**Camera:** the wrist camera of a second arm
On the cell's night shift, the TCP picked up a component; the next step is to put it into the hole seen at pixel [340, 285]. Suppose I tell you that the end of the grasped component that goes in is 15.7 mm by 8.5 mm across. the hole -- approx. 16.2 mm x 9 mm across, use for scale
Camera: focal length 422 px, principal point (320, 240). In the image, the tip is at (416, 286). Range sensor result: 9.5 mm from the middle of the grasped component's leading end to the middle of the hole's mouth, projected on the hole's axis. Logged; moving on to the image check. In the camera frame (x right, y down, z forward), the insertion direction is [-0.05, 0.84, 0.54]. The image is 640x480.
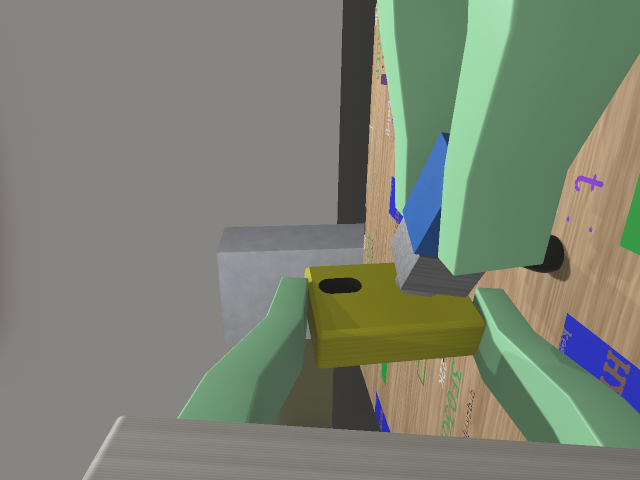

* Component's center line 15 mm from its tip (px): (434, 256)
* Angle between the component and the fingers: 24°
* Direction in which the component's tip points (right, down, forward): [-0.23, 0.70, 0.67]
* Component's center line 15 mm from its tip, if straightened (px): (424, 249)
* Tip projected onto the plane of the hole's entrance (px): (411, 307)
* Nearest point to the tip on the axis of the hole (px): (342, 264)
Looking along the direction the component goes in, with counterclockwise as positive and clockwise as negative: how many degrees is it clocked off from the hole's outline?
-5°
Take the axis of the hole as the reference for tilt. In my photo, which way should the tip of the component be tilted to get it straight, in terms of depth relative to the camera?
Toward the camera
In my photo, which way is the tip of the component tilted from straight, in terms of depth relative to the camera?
Away from the camera
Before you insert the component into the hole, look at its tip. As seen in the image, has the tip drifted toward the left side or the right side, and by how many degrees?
The left side, 13 degrees
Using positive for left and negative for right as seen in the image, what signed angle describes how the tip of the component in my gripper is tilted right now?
13°
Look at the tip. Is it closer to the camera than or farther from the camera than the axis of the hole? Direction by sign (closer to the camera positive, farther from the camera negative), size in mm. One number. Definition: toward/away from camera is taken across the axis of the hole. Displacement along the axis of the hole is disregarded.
5.6
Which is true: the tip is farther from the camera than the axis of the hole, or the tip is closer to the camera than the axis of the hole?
Closer
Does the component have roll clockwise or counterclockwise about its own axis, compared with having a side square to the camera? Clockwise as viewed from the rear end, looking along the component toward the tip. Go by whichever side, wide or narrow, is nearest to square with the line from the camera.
Counterclockwise
